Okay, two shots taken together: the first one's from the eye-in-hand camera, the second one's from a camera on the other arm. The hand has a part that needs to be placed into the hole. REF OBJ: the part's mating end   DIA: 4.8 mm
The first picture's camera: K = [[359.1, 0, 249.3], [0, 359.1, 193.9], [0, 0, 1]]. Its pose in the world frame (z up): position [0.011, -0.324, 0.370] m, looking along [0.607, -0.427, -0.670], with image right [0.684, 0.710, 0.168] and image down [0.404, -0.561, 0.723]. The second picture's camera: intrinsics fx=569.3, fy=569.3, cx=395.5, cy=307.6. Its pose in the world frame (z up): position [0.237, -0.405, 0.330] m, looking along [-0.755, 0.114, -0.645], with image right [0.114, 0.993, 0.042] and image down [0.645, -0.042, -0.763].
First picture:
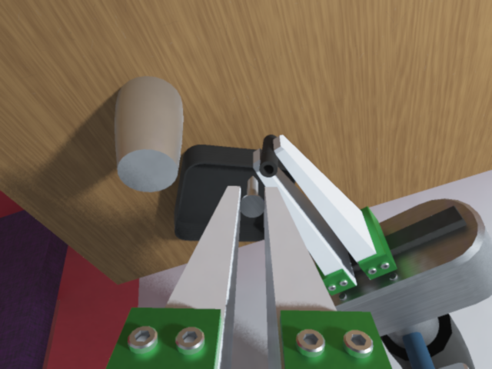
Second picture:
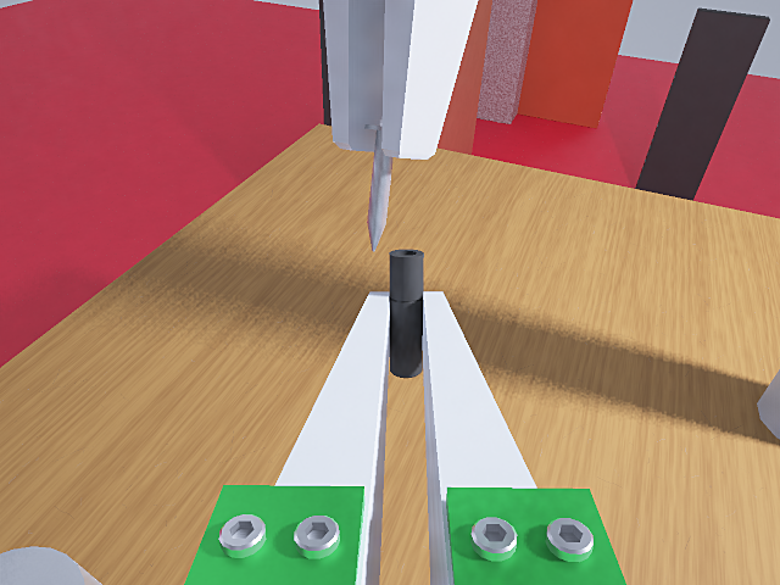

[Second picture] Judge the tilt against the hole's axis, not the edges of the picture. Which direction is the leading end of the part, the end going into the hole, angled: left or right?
left
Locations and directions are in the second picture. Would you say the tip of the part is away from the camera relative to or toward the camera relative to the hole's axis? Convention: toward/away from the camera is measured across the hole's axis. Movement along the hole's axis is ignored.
Away
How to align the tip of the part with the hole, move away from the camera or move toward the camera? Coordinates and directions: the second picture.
Toward
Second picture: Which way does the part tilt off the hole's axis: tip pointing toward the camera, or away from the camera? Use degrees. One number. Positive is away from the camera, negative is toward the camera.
-2
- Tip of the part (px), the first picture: (252, 176)
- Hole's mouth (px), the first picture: (268, 169)
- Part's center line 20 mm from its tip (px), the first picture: (252, 194)
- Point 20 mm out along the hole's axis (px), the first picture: (266, 191)
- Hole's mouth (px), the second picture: (406, 253)
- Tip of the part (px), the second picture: (373, 251)
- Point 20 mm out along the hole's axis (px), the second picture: (406, 173)
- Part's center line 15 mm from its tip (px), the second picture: (379, 192)
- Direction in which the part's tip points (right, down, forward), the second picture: [-0.12, 0.95, 0.30]
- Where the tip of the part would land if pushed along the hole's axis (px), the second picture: (373, 251)
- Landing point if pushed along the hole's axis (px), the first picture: (252, 176)
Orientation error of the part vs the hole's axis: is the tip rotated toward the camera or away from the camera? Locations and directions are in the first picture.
Away
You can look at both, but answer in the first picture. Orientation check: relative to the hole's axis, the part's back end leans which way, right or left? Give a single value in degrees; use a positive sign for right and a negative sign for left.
+4
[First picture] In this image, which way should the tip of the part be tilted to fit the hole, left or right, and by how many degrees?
Right, 4 degrees
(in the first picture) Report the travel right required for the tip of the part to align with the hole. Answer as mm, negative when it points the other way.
+7.1
